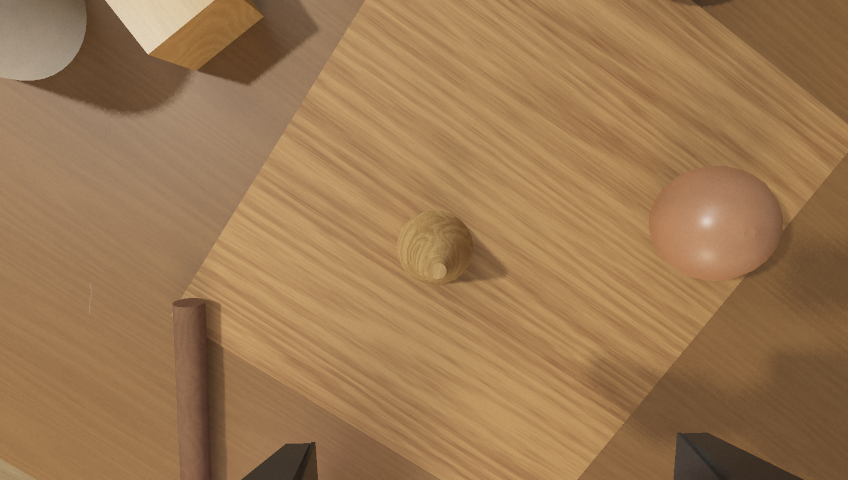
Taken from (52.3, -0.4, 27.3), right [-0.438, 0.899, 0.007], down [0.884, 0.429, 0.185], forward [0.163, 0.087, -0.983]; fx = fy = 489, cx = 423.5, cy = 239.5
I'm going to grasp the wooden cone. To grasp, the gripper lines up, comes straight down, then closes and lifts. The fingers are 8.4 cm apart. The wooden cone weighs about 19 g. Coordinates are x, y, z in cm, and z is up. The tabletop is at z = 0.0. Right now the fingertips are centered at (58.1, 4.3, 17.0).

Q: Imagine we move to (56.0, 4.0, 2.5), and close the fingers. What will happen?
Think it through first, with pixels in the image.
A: Open fingertips: (385, 253) and (548, 248)
Their height above the table: 2.5 cm
Way in: clear.
The fingers overlap it by 2.7 cm from their tips.
Width at the pads: 2.5 cm
Once gripped, the pads press on it about 20° from head-on.
Weight: about 19 g
Center of mass: (436, 254), 0.3 cm horizontally from the middle of where it's gripped
The pads can hold that.
Answer: It's held firmly, and lifts cleanly.

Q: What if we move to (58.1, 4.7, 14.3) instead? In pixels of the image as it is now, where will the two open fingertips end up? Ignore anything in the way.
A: (347, 414) and (638, 406)

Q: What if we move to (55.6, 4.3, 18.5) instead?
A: (351, 417) and (782, 406)

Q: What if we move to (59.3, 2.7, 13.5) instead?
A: (277, 406) and (551, 399)
